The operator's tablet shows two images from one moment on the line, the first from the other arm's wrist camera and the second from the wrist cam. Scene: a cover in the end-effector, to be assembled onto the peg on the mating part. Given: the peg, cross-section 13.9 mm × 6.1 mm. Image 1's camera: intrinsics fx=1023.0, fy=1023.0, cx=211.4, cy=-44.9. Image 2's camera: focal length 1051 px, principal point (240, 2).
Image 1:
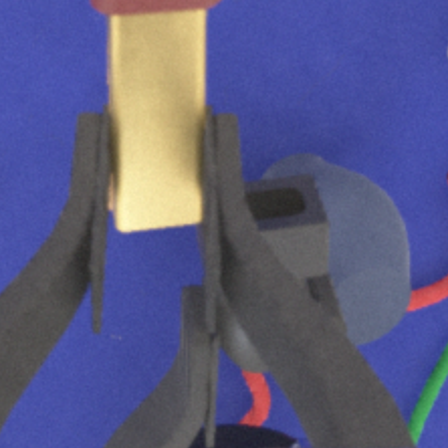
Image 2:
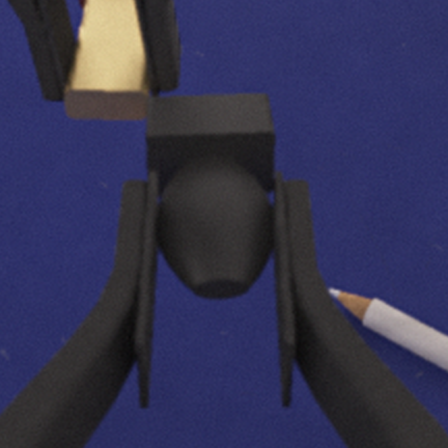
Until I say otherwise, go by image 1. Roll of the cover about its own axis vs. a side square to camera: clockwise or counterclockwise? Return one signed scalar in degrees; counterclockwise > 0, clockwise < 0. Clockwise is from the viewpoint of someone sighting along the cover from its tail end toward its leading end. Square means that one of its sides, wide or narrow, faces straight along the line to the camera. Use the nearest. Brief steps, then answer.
Across its leading end, its midline runs from (198, 213) to (321, 197)
Square to the camera, that would run from (198, 205) to (323, 205)
So it's rolled about 11° clockwise
=> -11
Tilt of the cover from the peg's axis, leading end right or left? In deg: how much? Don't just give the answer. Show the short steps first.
Leading end at (260, 205)
30 mm back along its center line: (261, 332)
If it were straight, that would be at (253, 337)
The difference has a component of 8.1 px right
At about 5.65 px/mm, that's 8.1 / 5.65 = 1.4 mm
Its tail end leans asin(1.4 / 30) = 3° that way, so its leading end points left
=> left, 3 degrees
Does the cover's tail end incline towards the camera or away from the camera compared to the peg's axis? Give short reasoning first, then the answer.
Leading end at (260, 205)
30 mm back along its center line: (261, 332)
If it were straight, that would be at (253, 337)
The difference has a component of 4.3 px away from the camera
At about 4.44 px/mm, that's 4.3 / 4.44 = 1.0 mm
Its tail end leans asin(1.0 / 30) = 2° that way, so its leading end points towards the camera
=> away
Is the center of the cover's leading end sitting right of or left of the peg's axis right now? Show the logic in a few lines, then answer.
Leading end at (260, 205), peg at (157, 213)
Gap along the axis ≈ 2.3 mm
Pushed straight on, it lands at (261, 194)
Its miss has a component of 102.8 px right
Scale that way ≈ 6.25 px/mm
Offset = 102.8 / 6.25 = 16.4 mm
=> right
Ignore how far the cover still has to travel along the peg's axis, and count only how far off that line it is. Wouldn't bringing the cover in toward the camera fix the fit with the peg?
Yes
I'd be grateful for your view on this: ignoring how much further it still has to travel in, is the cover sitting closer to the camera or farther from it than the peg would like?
farther
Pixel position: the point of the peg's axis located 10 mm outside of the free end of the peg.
(158, 261)
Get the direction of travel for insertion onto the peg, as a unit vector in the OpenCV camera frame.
[0.02, -0.89, -0.46]
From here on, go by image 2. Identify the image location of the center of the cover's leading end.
(207, 124)
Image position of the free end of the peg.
(106, 104)
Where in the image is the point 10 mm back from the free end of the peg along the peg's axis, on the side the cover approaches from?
(100, 139)
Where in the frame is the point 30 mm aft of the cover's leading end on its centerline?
(217, 248)
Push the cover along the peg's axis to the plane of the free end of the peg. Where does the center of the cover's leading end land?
(207, 116)
